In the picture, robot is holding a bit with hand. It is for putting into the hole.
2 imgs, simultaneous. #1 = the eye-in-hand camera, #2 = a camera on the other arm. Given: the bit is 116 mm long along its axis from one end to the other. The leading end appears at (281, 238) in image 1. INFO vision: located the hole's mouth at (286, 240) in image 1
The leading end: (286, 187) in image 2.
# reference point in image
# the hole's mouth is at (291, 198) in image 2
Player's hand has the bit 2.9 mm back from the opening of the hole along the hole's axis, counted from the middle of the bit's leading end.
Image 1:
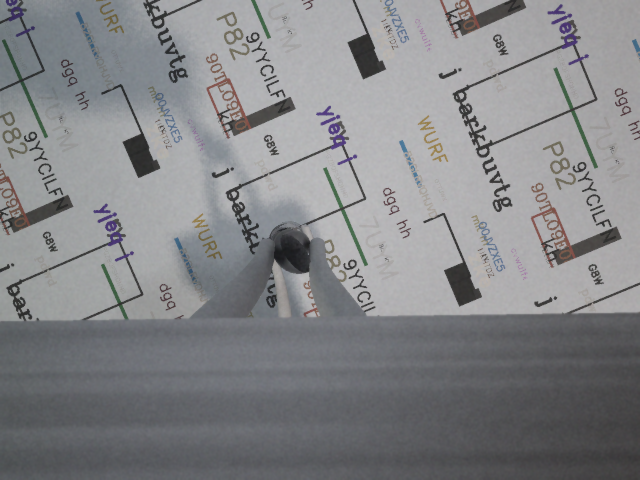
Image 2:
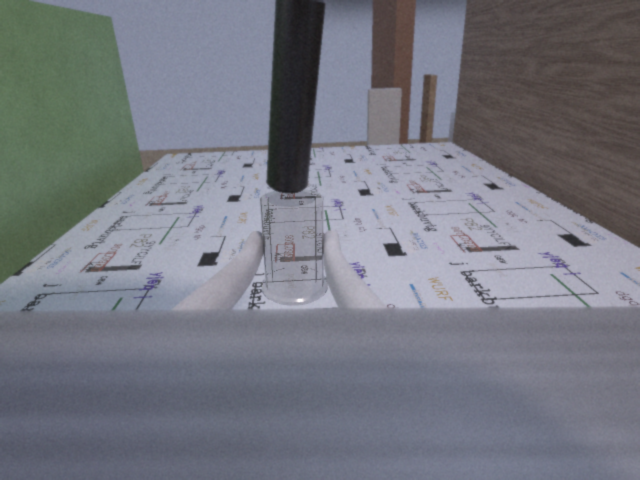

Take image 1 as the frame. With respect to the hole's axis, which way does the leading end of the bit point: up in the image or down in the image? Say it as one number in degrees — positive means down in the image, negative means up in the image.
0

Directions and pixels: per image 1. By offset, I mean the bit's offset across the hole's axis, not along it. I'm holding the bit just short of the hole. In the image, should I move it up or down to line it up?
down

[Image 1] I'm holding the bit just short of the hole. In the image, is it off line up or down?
up

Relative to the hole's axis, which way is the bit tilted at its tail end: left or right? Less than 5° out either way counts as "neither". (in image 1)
Right

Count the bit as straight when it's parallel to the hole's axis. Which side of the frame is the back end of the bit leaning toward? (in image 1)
Right
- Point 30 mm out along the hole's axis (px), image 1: (281, 243)
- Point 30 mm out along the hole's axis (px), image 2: (288, 96)
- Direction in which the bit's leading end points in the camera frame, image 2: [-0.10, 0.89, 0.44]
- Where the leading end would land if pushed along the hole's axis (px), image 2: (287, 196)
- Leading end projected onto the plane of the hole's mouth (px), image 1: (282, 238)

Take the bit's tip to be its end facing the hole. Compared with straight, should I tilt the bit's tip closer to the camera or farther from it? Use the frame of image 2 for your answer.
Closer to the camera.

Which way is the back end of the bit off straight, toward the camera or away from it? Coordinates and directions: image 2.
Toward the camera, by 3°.
